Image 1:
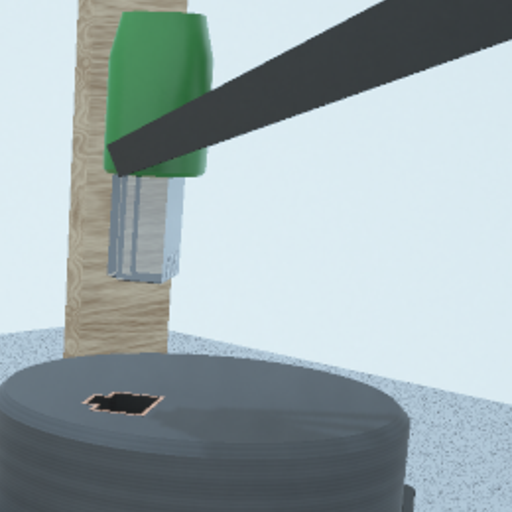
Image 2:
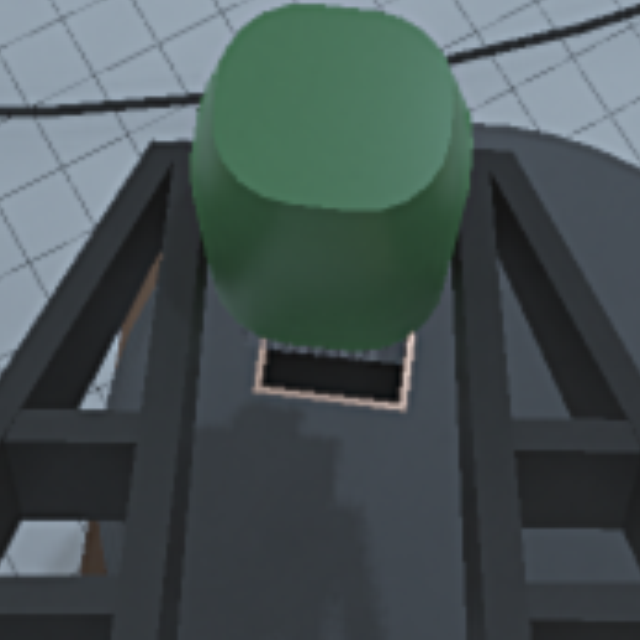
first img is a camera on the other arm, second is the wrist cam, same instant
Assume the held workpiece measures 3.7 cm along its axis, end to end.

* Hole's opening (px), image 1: (127, 403)
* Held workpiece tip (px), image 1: (147, 278)
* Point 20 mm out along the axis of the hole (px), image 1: (134, 270)
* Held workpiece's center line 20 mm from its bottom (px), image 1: (156, 138)
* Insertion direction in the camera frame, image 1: [-0.03, 0.97, 0.23]
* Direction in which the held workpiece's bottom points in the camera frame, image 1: [-0.04, 0.97, 0.22]
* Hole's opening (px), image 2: (335, 355)
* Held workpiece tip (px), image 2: (329, 313)
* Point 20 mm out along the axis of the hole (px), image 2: (335, 283)
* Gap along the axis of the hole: 19.1 mm
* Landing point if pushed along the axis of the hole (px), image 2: (330, 378)
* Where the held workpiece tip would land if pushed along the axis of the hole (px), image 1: (140, 405)
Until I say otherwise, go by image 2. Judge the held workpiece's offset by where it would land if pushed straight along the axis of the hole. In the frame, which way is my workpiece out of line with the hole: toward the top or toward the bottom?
bottom
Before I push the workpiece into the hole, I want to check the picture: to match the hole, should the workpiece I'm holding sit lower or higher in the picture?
higher
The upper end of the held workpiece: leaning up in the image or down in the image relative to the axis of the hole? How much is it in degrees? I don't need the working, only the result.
0.3 deg down
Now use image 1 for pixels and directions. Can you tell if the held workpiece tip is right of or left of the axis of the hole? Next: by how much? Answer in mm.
2.0 mm right
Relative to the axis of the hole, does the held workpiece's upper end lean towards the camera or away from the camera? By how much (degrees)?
0.7 deg away
